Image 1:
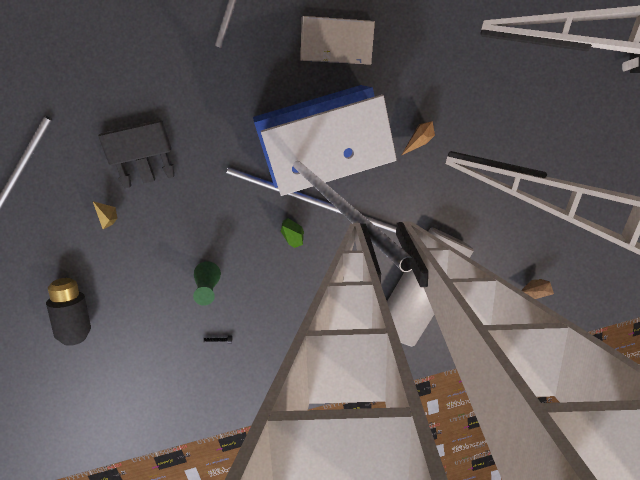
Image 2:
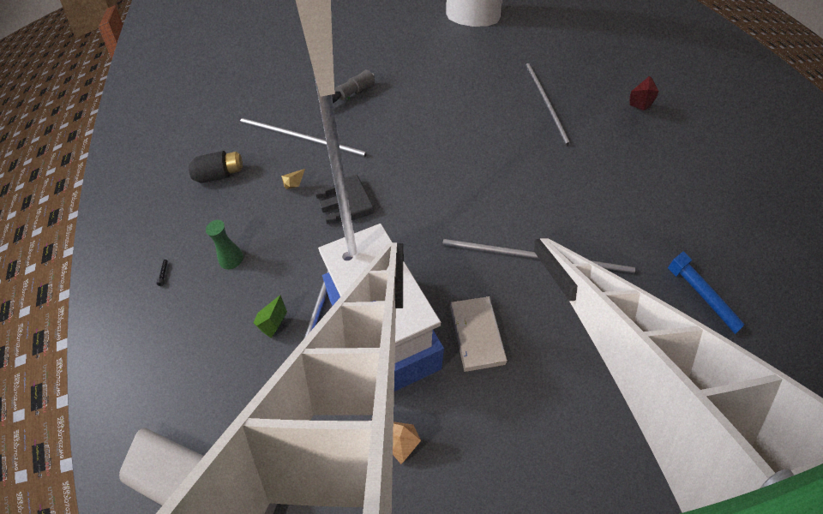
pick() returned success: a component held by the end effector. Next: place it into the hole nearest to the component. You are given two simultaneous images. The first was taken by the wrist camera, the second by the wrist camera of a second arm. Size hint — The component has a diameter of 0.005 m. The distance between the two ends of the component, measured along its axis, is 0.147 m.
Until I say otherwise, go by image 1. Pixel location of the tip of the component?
(297, 164)
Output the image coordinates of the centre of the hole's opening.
(297, 169)
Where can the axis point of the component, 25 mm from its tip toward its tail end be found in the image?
(307, 174)
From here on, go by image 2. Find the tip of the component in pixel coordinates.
(352, 251)
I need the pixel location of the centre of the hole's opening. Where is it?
(347, 256)
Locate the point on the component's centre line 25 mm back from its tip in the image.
(347, 226)
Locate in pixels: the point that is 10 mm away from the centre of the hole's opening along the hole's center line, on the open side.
(345, 245)
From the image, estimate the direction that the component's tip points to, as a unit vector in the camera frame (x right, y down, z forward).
[-0.01, 0.50, 0.86]
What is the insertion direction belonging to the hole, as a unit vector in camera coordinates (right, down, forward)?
[0.02, 0.59, 0.81]
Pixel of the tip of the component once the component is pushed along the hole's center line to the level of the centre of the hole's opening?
(353, 255)
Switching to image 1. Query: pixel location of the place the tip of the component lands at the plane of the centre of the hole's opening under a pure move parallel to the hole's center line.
(296, 163)
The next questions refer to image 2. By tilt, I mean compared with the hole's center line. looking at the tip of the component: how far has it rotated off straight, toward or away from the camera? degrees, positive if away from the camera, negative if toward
+6°
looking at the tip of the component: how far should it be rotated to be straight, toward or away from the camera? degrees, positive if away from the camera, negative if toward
-6°
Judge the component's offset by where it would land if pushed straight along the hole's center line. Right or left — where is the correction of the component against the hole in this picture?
Left
